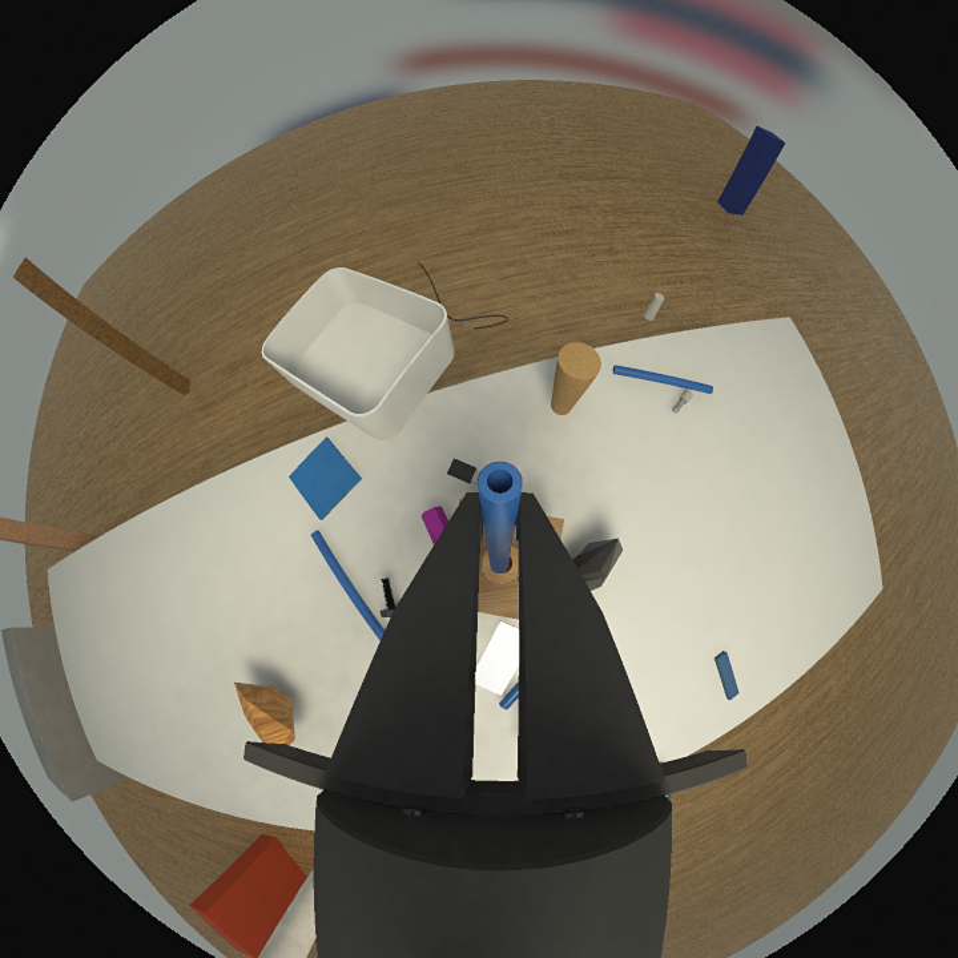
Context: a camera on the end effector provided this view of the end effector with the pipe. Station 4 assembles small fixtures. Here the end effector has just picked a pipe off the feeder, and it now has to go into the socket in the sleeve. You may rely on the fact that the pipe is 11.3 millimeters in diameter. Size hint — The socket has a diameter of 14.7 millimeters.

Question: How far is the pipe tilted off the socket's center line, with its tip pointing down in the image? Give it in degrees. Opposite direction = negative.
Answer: 11
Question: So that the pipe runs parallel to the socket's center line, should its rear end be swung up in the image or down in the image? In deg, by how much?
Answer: Down, 11°
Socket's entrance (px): (502, 563)
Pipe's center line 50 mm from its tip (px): (499, 549)
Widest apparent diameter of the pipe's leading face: 18 px
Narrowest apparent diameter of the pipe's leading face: 18 px
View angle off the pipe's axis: 9°
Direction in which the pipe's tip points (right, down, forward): [0.02, 0.40, 0.91]
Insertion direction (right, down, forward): [0.02, 0.22, 0.98]
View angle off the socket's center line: 2°
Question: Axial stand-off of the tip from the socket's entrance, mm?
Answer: Hard to tell from nearly end-on: probably 10 to 36 mm. A look from the side would help.
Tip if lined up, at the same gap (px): (503, 565)
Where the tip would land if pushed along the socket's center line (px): (498, 563)
